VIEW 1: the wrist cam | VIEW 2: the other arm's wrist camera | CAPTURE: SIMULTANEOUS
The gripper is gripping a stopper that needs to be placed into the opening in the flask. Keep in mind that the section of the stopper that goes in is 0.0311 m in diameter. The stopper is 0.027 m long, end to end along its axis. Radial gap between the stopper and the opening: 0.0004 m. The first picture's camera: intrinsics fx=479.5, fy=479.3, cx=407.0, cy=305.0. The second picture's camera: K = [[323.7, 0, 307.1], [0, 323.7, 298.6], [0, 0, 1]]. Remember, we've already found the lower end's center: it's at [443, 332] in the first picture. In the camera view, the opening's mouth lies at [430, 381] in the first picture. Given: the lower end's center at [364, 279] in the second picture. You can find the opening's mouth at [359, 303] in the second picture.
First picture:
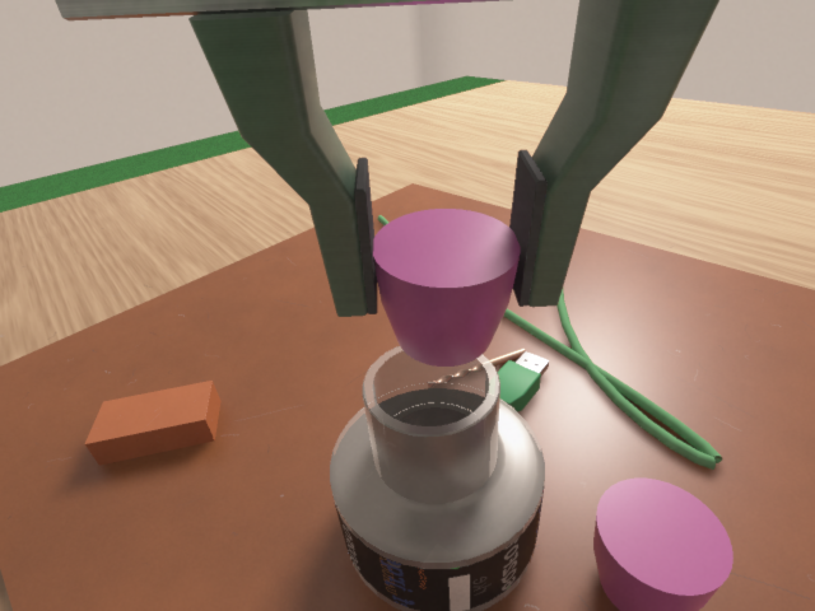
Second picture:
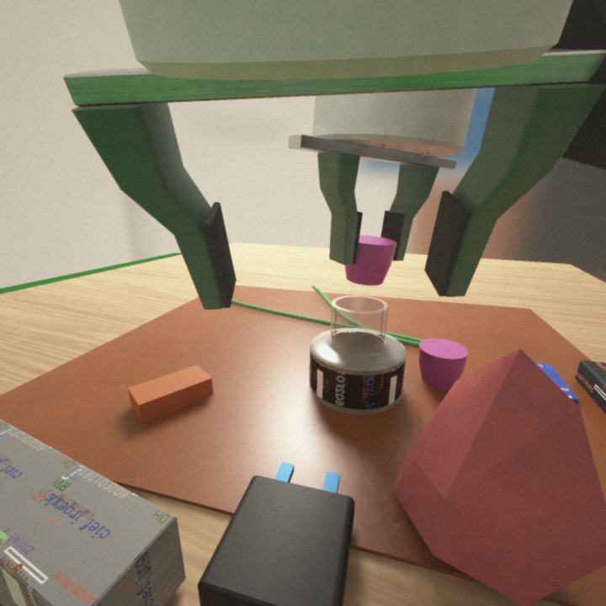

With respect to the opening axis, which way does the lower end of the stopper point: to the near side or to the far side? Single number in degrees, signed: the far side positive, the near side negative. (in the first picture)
5

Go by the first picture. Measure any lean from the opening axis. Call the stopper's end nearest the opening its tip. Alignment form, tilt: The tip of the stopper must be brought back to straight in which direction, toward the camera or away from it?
The tip must be brought back 5° toward the camera.

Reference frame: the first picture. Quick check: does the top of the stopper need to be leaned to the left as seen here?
Yes.
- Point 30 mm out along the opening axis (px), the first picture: [424, 289]
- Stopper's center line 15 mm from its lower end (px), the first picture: [444, 285]
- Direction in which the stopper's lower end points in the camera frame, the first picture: [0.03, 0.78, 0.63]
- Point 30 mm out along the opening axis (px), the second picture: [362, 259]
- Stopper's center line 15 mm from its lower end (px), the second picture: [367, 257]
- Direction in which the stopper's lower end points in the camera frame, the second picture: [-0.08, 0.93, 0.35]
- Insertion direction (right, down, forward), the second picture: [-0.01, 0.95, 0.30]
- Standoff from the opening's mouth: 15.4 mm
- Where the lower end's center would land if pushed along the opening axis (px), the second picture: [363, 301]
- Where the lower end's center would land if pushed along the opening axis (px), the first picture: [445, 376]

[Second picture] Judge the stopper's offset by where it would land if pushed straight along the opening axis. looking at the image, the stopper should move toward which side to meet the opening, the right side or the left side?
the left side
